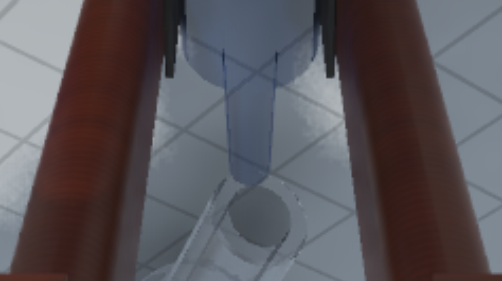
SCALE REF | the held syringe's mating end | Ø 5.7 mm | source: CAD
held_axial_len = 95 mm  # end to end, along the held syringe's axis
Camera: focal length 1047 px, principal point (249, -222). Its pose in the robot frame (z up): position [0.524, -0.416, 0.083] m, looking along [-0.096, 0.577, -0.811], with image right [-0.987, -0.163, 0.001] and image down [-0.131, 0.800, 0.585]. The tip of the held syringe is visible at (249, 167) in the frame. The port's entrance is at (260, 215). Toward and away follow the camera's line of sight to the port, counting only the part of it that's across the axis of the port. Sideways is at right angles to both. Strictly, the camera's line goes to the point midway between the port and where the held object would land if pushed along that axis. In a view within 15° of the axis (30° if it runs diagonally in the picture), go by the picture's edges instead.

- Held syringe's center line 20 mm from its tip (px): (249, 51)
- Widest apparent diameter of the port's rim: 68 px
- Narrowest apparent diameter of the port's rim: 55 px
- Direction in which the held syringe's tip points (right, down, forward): [0.00, 0.81, 0.59]
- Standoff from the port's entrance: 10.3 mm
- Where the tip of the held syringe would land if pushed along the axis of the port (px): (222, 216)
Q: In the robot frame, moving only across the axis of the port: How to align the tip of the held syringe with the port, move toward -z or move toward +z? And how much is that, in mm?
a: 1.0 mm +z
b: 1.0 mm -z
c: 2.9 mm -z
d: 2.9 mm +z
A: b
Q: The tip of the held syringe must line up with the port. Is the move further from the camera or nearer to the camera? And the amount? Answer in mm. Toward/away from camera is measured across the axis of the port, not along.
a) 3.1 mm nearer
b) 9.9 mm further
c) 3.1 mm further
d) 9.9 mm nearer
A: c
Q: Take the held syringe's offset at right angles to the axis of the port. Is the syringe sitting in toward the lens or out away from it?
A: in
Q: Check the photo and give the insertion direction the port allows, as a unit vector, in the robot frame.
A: [0.16, 0.99, 0.00]
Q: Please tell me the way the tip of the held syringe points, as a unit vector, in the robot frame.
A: [-0.16, 0.99, -0.01]
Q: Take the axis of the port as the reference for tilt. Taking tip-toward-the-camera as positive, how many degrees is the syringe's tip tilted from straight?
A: -8.8 degrees
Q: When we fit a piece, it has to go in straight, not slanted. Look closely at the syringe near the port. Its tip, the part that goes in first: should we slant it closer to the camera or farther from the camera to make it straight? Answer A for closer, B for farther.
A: A
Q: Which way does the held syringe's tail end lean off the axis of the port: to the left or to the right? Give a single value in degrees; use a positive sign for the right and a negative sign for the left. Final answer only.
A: -16.2
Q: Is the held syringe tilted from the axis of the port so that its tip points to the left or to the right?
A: Right
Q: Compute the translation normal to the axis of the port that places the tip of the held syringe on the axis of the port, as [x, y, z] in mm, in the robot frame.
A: [-4.7, 0.7, -1.0]
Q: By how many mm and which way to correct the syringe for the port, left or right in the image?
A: 3.8 mm right
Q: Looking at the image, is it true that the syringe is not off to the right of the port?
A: Yes
